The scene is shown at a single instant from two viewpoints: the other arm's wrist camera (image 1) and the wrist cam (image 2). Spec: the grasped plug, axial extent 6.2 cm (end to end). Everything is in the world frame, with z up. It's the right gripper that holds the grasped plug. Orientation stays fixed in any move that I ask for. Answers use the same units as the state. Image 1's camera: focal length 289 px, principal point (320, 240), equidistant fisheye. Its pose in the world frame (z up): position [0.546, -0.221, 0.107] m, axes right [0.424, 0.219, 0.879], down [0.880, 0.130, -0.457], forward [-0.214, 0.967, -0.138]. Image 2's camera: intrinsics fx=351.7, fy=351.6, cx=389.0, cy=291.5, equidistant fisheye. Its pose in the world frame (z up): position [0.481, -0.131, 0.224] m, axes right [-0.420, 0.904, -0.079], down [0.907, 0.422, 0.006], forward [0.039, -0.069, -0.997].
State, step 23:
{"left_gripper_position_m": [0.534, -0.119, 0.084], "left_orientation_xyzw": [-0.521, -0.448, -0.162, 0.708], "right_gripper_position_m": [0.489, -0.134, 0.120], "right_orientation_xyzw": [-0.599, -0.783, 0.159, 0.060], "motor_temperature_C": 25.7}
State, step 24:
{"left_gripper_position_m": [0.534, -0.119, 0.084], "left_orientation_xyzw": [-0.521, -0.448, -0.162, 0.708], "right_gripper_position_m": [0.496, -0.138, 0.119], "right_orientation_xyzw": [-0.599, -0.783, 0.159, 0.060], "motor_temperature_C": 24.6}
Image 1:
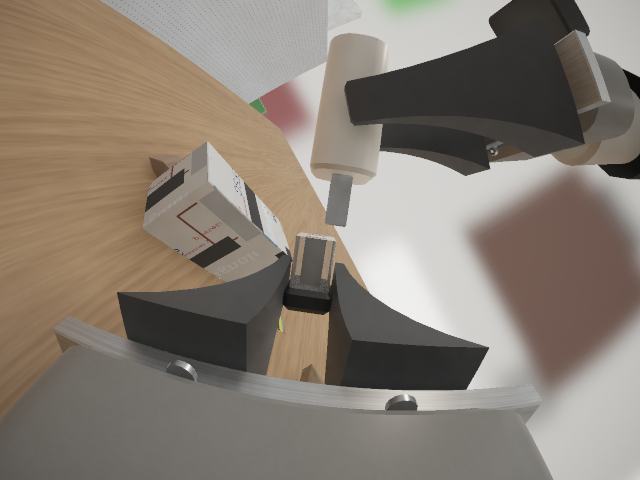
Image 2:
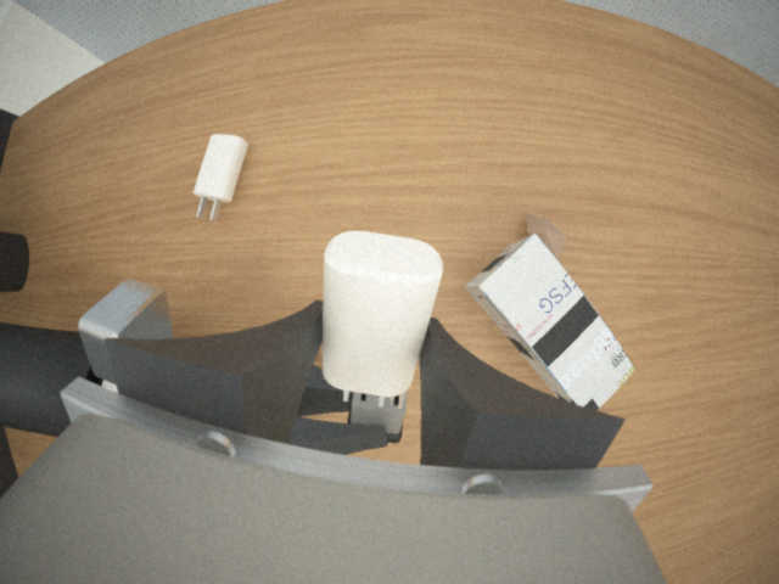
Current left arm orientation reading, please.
[-0.521, -0.448, -0.162, 0.708]
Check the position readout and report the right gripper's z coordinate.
0.119 m
